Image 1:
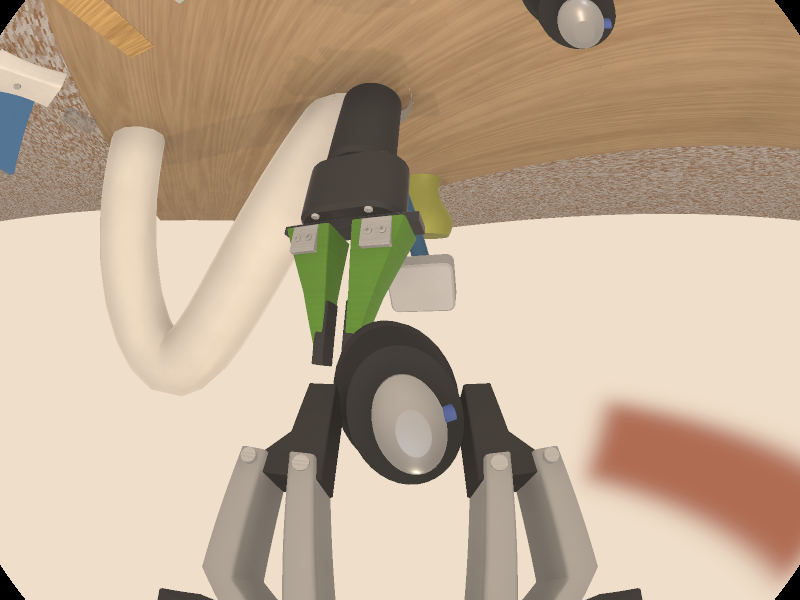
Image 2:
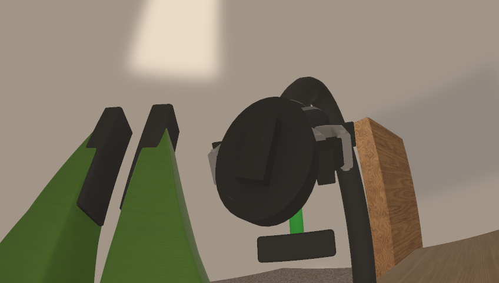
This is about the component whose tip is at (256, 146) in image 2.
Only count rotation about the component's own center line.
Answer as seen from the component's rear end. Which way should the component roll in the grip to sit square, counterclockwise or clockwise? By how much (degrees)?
Clockwise, 16.2 degrees
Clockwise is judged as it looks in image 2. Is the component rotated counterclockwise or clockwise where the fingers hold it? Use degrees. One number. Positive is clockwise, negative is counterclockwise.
16.2
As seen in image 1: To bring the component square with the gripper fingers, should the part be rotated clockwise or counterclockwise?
Clockwise
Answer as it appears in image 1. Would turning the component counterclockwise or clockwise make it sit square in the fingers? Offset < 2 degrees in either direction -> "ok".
Clockwise
